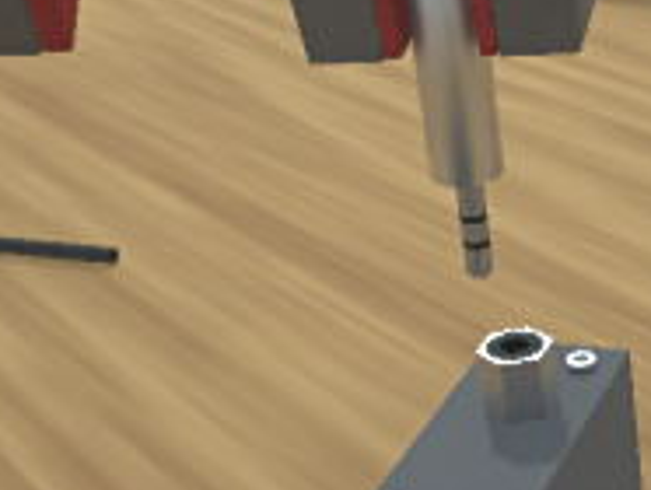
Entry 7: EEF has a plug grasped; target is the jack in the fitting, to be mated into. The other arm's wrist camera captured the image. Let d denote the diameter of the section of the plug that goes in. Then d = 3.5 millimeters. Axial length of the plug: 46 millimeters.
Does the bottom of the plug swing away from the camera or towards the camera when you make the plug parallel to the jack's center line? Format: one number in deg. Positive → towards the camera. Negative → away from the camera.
0
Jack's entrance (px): (514, 345)
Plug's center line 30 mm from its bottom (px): (451, 48)
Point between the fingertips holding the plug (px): (453, 32)
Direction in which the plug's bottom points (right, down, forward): [0.12, 0.90, 0.41]
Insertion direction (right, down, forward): [0.12, 0.90, 0.41]
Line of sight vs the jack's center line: 62°
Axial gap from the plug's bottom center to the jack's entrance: 10.4 mm
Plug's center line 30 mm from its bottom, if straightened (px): (451, 48)
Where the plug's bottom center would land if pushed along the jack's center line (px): (490, 346)
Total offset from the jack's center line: 3.2 mm
